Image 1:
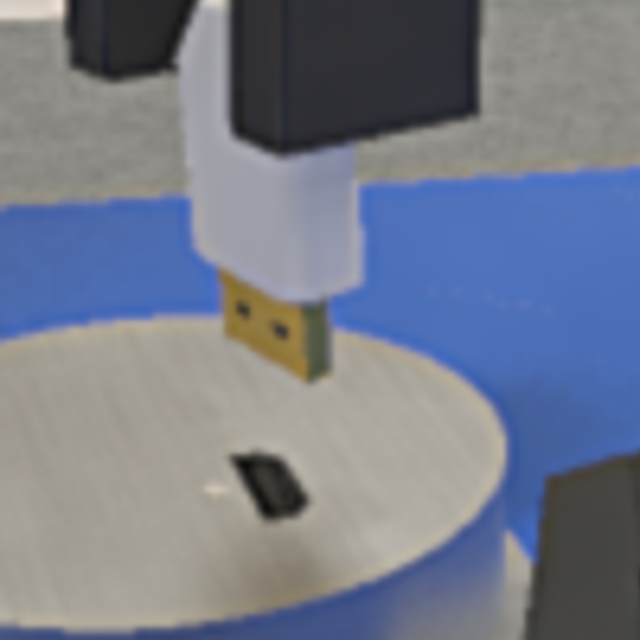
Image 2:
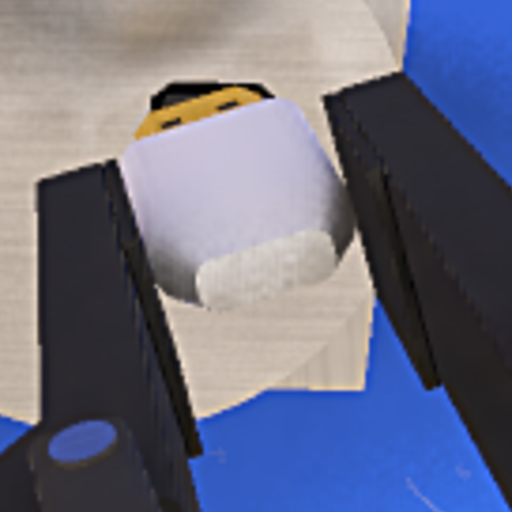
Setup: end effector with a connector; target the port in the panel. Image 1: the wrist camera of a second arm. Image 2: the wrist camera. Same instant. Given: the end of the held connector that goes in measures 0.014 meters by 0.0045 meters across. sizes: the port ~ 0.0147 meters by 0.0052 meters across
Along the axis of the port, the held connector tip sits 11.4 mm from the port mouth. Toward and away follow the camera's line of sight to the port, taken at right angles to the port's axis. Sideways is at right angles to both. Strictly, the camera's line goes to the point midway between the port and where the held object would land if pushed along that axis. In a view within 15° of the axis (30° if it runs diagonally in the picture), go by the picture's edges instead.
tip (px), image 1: (284, 353)
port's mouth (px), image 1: (271, 484)
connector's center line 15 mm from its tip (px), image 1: (273, 207)
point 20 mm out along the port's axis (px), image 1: (262, 288)
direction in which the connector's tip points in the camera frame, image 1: [0.02, 0.91, 0.41]
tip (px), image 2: (197, 117)
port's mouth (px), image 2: (214, 103)
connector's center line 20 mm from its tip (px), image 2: (234, 200)
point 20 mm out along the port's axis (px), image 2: (245, 173)
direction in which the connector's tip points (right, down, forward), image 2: [-0.06, -0.37, 0.93]
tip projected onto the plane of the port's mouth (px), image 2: (181, 80)
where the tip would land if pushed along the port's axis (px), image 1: (289, 462)
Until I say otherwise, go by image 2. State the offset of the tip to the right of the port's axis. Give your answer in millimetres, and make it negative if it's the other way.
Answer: -2.3
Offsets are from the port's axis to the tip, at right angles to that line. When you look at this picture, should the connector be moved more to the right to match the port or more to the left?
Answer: right
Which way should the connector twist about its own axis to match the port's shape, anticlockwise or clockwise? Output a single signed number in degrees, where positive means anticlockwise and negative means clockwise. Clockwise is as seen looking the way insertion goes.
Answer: -20
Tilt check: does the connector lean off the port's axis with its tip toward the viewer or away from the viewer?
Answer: toward
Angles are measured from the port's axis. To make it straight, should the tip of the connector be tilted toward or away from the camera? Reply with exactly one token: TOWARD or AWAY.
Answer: AWAY
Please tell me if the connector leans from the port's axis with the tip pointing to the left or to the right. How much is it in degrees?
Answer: 1 deg left
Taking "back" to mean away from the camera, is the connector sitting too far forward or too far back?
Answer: too far forward
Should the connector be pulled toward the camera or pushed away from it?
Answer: pushed
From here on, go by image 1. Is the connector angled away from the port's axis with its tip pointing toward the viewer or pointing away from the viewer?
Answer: away
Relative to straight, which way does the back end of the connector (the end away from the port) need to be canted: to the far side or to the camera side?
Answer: Far side
